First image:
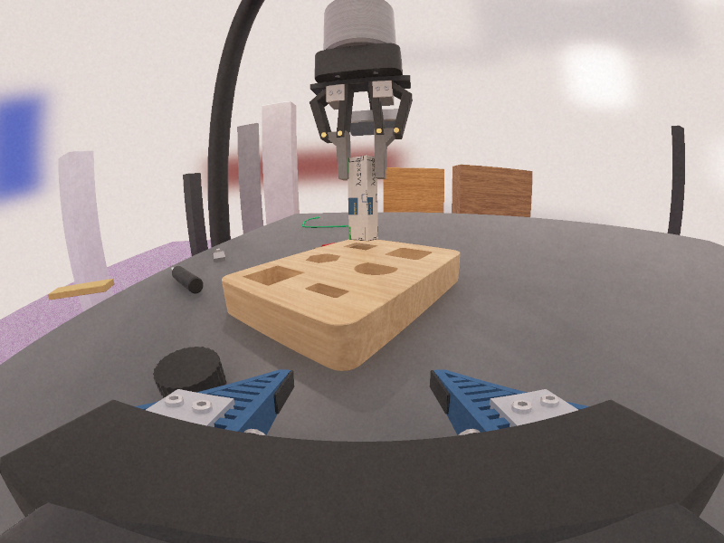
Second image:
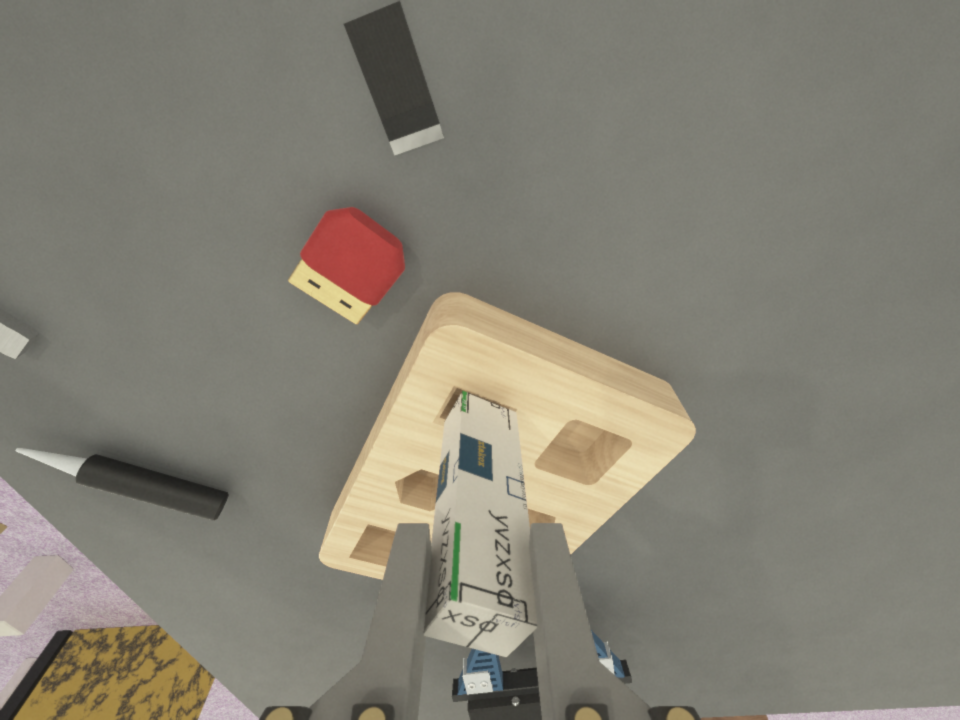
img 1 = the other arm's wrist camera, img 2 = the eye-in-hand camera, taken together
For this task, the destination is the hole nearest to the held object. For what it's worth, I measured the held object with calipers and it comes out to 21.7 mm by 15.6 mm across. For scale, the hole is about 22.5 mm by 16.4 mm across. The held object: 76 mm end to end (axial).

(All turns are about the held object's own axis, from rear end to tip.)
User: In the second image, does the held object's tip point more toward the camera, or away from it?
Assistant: Away
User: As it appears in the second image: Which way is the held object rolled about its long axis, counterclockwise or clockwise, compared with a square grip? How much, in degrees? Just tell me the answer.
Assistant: Clockwise, 27°
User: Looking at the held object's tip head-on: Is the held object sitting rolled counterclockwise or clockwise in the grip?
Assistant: Counterclockwise
